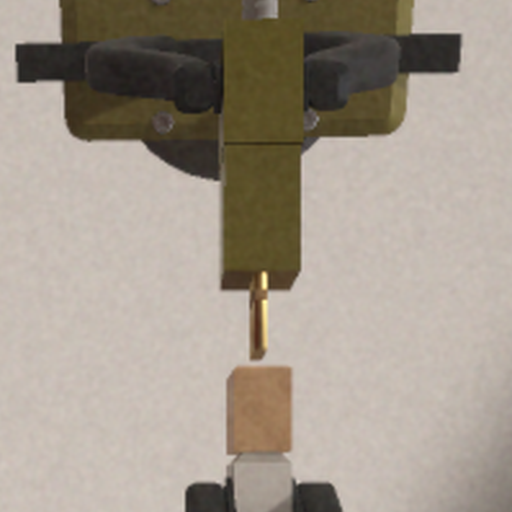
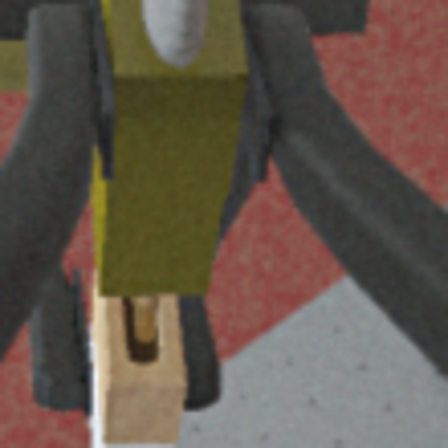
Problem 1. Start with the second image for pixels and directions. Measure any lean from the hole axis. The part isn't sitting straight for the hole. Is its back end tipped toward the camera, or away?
Toward
